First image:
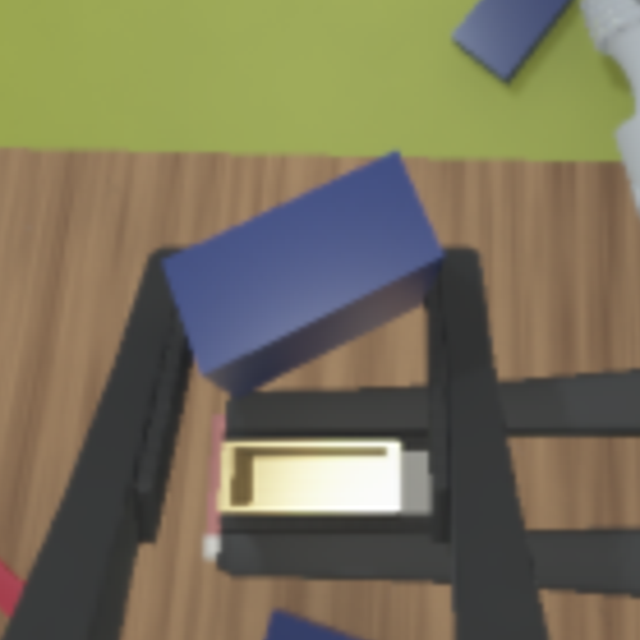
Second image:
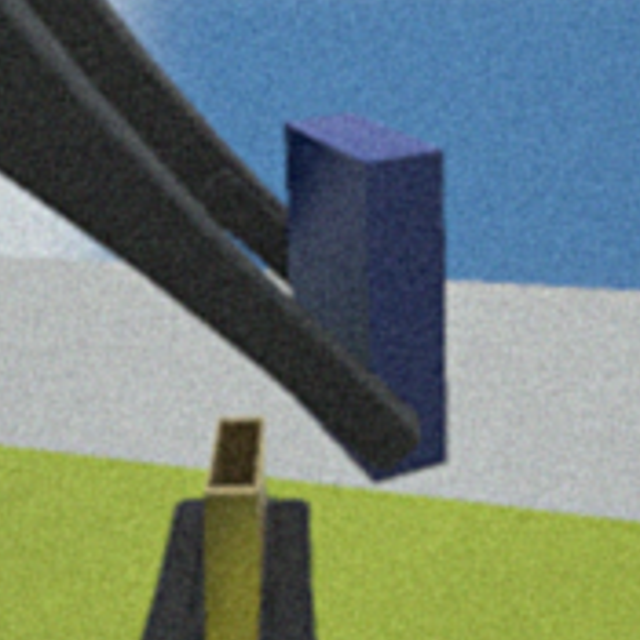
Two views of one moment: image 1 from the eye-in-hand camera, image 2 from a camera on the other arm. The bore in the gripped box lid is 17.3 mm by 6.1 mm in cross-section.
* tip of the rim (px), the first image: (309, 476)
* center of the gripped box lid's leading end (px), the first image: (315, 306)
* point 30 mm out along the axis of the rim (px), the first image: (286, 460)
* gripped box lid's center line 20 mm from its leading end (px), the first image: (309, 280)
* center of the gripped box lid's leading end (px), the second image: (366, 431)
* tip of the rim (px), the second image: (236, 452)
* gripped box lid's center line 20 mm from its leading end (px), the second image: (362, 259)
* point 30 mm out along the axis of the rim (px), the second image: (233, 189)
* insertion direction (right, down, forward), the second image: [0.00, 0.99, 0.15]
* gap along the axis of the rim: 2.5 mm
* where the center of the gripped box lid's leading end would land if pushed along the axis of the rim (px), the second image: (366, 453)
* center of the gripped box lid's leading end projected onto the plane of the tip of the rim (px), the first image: (316, 310)
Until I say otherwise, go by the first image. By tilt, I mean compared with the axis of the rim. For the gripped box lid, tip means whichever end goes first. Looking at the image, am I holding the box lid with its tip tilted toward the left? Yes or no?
Yes
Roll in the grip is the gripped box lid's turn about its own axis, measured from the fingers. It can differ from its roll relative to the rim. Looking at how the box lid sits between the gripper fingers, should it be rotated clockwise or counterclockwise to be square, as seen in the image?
Clockwise
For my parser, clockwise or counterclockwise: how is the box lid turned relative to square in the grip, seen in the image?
counterclockwise
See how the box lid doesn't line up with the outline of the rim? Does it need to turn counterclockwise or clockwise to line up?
clockwise
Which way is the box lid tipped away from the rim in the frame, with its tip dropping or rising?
rising
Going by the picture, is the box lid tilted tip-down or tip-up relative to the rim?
tip-up
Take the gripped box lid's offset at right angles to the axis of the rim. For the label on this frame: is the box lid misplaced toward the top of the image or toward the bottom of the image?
Top
